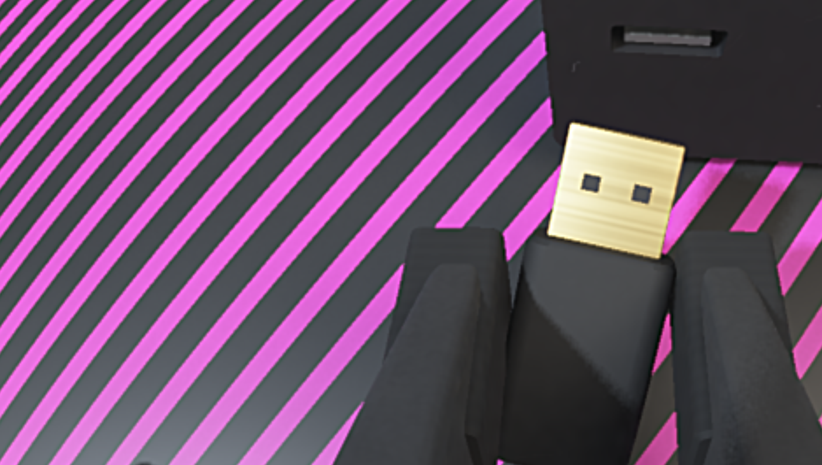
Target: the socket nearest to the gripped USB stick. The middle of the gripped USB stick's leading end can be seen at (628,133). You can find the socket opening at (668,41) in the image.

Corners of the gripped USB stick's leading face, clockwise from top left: (570,121), (685,146), (683,146), (573,122)
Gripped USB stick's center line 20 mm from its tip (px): (588,317)
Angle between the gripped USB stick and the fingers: 51°
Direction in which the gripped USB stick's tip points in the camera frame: [0.21, -0.97, -0.13]
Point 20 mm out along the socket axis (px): (669,210)
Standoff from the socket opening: 1.1 cm
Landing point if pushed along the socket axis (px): (630,44)
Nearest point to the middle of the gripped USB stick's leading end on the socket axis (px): (669,130)
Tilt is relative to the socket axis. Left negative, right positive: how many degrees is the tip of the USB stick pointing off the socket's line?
12°
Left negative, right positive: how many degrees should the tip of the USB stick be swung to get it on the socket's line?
-12°
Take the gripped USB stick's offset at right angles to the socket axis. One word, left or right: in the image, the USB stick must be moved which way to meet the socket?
right
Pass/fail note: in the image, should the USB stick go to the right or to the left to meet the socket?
To the right
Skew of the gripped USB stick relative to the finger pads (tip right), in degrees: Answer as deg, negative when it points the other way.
+11
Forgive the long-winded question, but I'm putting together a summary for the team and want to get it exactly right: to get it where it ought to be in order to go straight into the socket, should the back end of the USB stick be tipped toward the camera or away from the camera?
Toward
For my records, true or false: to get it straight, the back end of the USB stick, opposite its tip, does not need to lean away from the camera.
True
